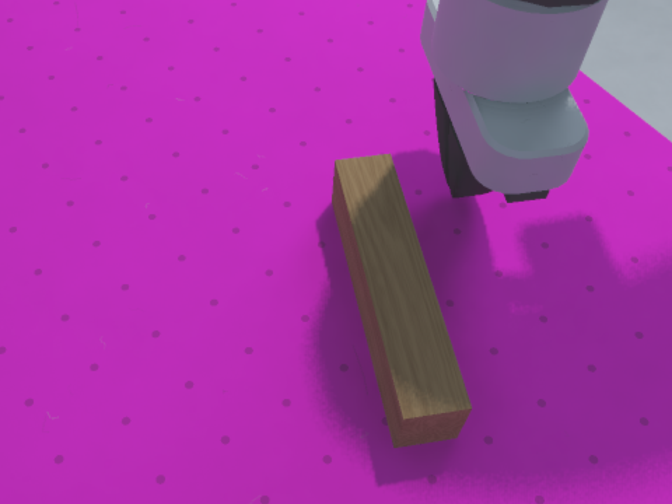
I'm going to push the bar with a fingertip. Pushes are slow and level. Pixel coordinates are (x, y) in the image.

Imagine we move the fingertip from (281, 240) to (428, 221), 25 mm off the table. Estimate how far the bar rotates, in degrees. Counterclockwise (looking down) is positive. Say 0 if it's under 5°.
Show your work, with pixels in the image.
In the image, it goes mostly right.
The center of mass is at (392, 290). Projected to the push's height, it's at (394, 279).
The push's line passes above the center of mass.
Pushing right, above the center of mass, turns it clockwise.
Answer: -35
